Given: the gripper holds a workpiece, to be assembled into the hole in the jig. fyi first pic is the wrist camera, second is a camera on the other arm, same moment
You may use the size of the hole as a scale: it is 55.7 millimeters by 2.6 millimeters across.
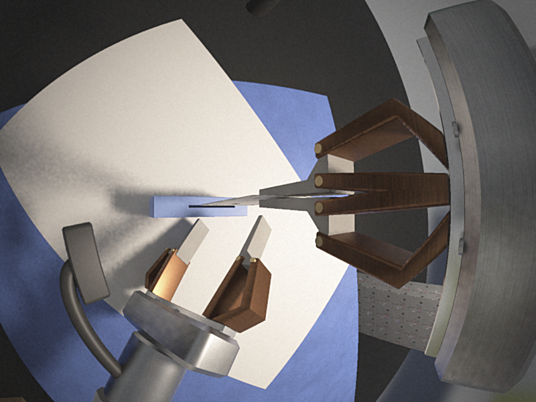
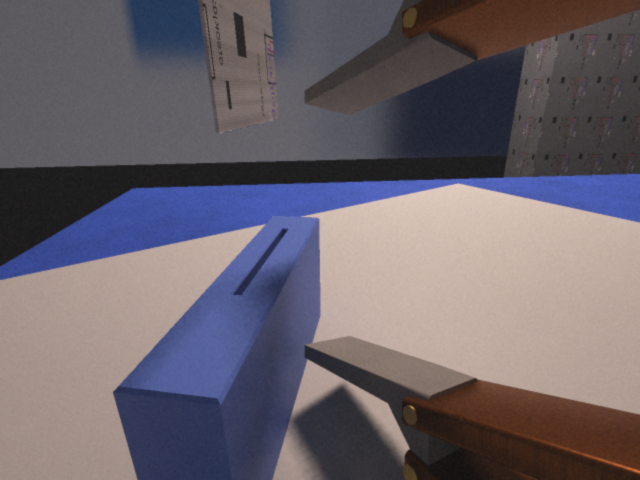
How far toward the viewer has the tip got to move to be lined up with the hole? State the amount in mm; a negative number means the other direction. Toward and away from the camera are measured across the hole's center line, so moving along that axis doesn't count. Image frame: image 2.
-1

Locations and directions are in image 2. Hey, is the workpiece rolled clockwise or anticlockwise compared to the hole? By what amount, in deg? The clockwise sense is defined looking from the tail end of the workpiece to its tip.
0°

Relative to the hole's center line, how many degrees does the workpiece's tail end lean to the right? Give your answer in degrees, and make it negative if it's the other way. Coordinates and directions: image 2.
-1

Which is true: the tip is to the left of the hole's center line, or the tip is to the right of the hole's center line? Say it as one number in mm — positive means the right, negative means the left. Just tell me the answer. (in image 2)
0
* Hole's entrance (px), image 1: [212, 206]
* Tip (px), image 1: [228, 205]
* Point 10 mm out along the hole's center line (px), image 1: [216, 206]
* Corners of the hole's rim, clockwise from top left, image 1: [188, 205], [234, 205], [234, 207], [188, 207]
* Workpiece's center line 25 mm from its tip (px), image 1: [241, 203]
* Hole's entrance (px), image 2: [265, 255]
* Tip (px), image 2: [254, 125]
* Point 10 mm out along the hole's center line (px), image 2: [263, 228]
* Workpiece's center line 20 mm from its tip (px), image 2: [247, 53]
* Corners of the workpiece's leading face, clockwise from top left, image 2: [218, 133], [275, 119], [277, 119], [221, 133]
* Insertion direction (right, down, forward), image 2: [0.01, 0.93, 0.37]
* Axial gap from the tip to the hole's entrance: 45 mm
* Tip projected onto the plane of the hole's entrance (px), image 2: [264, 256]
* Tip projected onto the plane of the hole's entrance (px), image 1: [211, 206]
